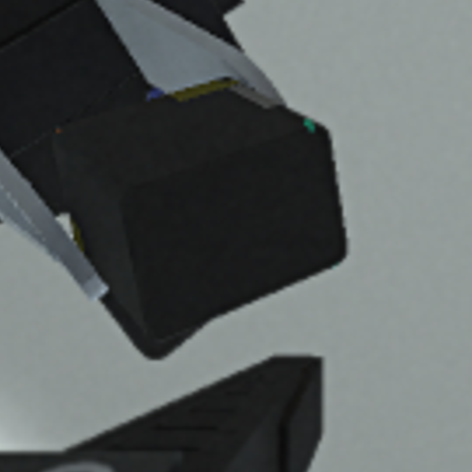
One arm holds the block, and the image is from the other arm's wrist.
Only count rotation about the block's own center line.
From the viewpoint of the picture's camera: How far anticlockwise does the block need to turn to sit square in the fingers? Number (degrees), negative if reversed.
20
